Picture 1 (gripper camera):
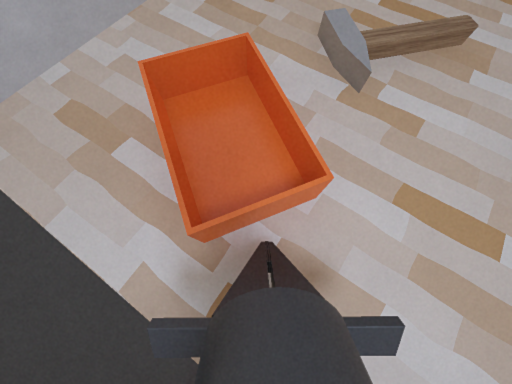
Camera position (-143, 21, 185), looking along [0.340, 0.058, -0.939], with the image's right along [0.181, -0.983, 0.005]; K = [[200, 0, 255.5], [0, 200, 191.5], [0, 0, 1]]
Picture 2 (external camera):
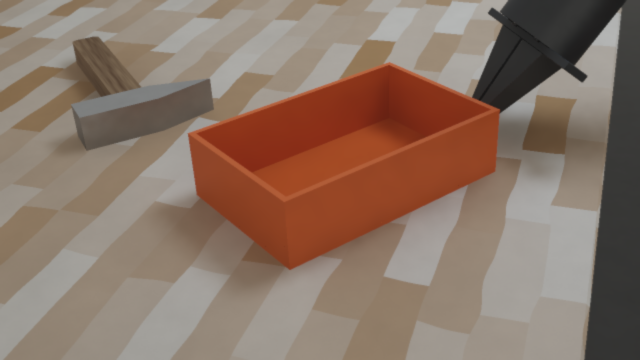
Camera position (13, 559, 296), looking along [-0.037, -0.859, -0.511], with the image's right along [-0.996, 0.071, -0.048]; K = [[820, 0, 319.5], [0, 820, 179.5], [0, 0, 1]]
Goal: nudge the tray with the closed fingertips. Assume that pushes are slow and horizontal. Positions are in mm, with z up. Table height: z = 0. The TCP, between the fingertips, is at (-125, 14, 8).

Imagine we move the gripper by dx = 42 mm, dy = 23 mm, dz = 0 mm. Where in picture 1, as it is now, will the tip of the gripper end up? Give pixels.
(249, 196)

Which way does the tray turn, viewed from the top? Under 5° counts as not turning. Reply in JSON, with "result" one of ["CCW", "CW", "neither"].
{"result": "neither"}
